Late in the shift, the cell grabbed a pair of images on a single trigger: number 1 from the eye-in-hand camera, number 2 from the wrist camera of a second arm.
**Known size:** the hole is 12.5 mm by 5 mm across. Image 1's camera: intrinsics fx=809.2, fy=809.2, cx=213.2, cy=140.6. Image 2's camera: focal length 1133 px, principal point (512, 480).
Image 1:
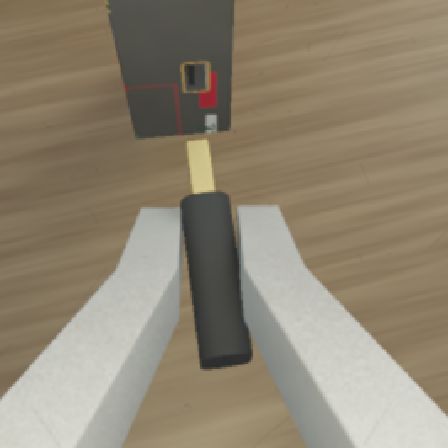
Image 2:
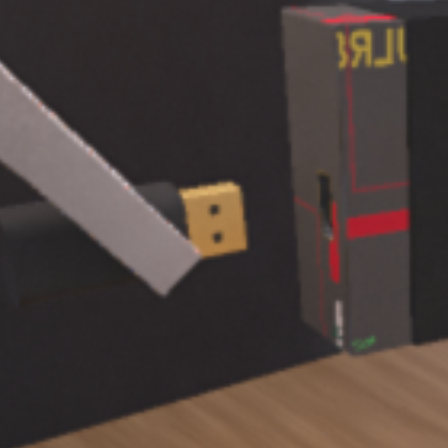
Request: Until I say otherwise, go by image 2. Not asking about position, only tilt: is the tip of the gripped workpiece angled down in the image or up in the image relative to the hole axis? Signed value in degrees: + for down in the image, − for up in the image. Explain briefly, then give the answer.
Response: Tip at (239, 215)
30 mm back along its center line: (83, 244)
If it were straight, that would be at (80, 239)
The difference has a component of 5.6 px down in the image
At about 5.79 px/mm, that's 5.6 / 5.79 = 1.0 mm
Its tail end leans asin(1.0 / 30) = 2° that way, so its tip points up in the image
Answer: -2

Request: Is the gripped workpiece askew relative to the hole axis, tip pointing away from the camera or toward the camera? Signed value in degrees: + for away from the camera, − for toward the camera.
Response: 2
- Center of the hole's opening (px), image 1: (195, 77)
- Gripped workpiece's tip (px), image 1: (197, 151)
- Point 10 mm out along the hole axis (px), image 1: (199, 118)
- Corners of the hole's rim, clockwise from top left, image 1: (183, 64), (206, 62), (207, 89), (185, 91)
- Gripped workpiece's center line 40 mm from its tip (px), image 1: (223, 342)
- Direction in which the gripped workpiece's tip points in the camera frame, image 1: [-0.13, -0.91, 0.39]
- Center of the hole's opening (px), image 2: (325, 205)
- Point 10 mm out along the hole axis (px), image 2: (279, 212)
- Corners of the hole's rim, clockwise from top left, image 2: (318, 171), (329, 177), (333, 239), (322, 233)
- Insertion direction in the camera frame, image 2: [0.83, -0.25, 0.50]
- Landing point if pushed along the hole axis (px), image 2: (323, 203)
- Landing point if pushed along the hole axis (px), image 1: (190, 77)
